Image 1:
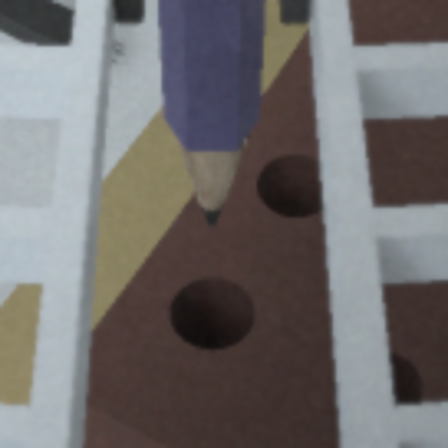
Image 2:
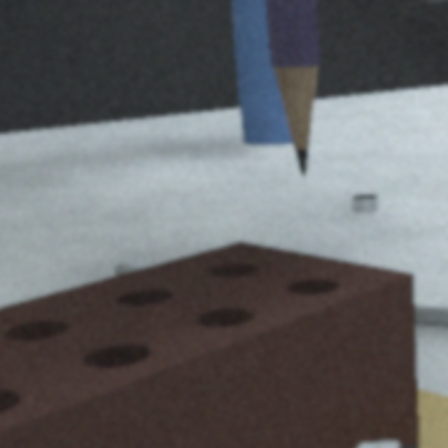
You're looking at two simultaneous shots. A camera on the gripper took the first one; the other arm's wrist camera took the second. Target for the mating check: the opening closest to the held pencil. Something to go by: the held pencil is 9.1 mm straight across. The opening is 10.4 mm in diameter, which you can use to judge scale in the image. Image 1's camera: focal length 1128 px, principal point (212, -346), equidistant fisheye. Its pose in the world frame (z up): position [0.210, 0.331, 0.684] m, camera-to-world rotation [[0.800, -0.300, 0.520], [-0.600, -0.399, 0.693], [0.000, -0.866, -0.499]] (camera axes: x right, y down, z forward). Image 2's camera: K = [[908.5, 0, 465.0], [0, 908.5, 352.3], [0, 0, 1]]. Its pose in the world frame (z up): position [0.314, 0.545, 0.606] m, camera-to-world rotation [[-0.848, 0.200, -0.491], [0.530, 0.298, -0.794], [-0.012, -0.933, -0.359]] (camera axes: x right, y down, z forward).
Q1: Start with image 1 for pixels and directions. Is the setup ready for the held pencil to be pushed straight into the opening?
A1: Yes. It's lined up and straight, so push it straight in.
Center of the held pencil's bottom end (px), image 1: (211, 222)
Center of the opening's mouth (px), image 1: (212, 313)
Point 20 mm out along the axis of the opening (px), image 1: (212, 233)
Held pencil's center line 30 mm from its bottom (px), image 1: (211, 48)
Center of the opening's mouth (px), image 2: (312, 286)
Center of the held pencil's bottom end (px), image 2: (303, 174)
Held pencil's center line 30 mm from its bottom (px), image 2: (290, 3)
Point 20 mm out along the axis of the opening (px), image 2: (304, 185)
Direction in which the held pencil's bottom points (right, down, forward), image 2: [0.01, 0.93, 0.36]
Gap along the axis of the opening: 22.0 mm
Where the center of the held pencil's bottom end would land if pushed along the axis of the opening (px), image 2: (312, 287)
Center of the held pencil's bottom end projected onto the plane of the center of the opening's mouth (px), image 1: (211, 311)
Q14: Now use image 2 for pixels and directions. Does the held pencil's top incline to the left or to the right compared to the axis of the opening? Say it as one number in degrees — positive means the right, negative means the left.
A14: 0
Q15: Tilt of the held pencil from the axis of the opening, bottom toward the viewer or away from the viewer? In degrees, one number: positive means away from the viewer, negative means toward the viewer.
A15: 0
